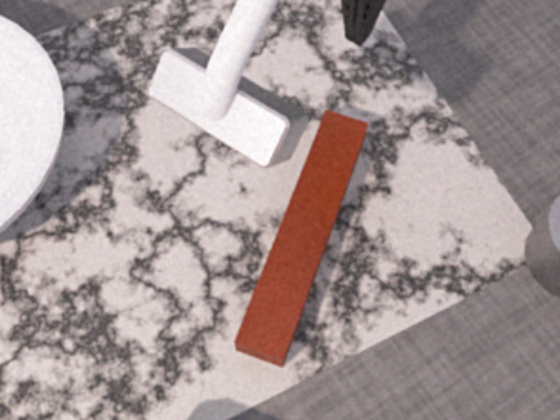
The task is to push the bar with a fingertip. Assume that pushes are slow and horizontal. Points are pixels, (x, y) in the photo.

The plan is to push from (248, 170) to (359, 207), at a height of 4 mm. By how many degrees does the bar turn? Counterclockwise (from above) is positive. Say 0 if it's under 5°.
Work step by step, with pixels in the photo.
In the photo, it goes mostly right.
The center of mass is at (305, 231).
The push's line passes above the center of mass.
Pushing right, above the center of mass, turns it clockwise.
Answer: -33
